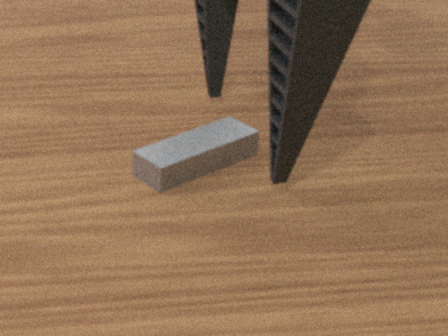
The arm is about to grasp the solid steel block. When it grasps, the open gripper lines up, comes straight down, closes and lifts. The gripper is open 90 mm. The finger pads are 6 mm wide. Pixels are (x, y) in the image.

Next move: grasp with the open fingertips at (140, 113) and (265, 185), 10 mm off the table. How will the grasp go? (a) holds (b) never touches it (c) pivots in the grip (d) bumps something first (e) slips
a
